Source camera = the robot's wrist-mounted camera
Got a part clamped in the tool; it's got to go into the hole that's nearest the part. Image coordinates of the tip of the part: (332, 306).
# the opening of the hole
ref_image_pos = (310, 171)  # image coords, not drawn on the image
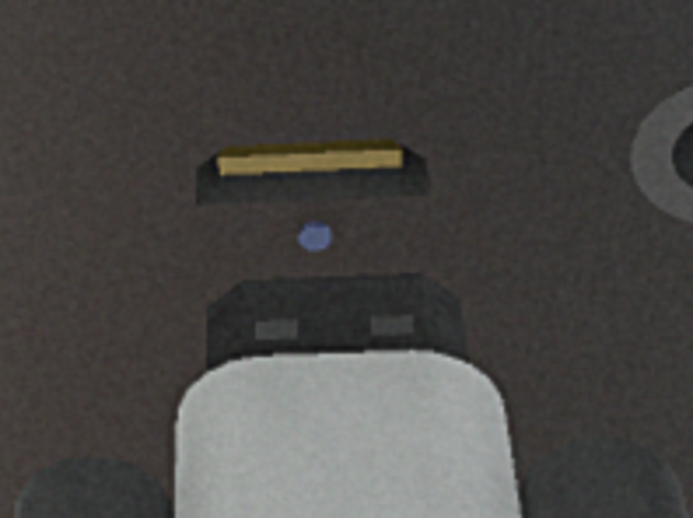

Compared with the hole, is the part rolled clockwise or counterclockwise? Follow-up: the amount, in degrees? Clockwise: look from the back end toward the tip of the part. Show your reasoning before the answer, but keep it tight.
Across its tip, its midline runs from (207, 311) to (459, 301)
Matched to the hole, that would run from (207, 311) to (459, 301)
So it's rolled about 0°
Answer: 0°
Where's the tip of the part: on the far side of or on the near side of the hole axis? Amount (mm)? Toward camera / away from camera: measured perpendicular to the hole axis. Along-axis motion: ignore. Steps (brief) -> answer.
Tip at (332, 306), hole at (310, 171)
Gap along the axis ≈ 13.6 mm
Pushed straight in, it lands at (321, 129)
Its miss has a component of 41.0 px to the near side
Scale that way ≈ 12.24 px/mm
Offset = 41.0 / 12.24 = 3.3 mm
Answer: 3.3 mm to the near side
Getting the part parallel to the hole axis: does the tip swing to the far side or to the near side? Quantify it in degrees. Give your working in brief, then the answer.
Tip at (332, 306)
10 mm back along its center line: (341, 440)
If it were straight, that would be at (343, 459)
The difference has a component of 17.2 px to the near side
At about 13.37 px/mm, that's 17.2 / 13.37 = 1.3 mm
Its back end leans asin(1.3 / 10) = 7° that way, so its tip points to the far side
Answer: 7° to the near side
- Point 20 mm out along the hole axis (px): (327, 445)
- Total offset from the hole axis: 3.4 mm
